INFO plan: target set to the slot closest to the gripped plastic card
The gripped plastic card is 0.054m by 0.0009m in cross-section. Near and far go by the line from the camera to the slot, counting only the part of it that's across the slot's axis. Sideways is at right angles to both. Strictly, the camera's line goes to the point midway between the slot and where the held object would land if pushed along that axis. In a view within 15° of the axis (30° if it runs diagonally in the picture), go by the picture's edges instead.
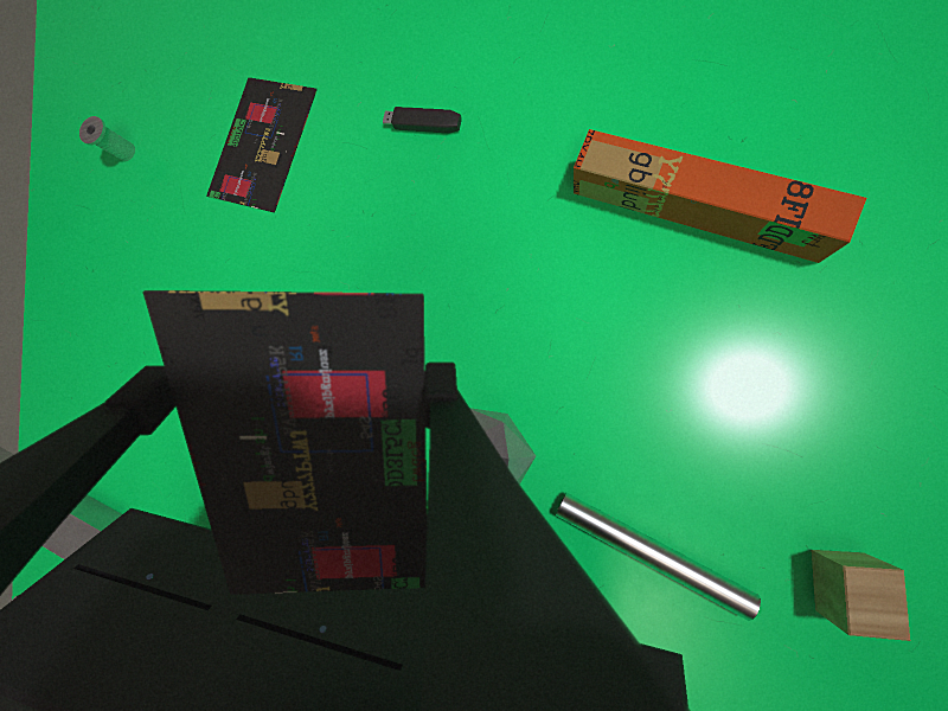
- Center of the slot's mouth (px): x=316, y=641
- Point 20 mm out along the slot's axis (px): x=306, y=597
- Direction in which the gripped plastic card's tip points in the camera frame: [-0.03, 0.90, 0.44]
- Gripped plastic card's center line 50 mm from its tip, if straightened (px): x=306, y=445
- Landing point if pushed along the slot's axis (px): x=339, y=637
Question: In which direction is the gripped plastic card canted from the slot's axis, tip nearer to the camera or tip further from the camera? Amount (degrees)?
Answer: Nearer, 1°
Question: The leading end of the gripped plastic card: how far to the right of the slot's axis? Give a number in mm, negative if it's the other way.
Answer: 6.5
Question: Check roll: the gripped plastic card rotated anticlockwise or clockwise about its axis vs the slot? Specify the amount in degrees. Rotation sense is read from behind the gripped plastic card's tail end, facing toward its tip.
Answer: Anticlockwise, 19°
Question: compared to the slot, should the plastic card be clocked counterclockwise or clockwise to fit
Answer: clockwise
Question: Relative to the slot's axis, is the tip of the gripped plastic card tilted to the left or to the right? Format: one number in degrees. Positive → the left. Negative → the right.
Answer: 1
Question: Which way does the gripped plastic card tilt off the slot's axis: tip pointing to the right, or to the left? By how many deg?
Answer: Left, 1°
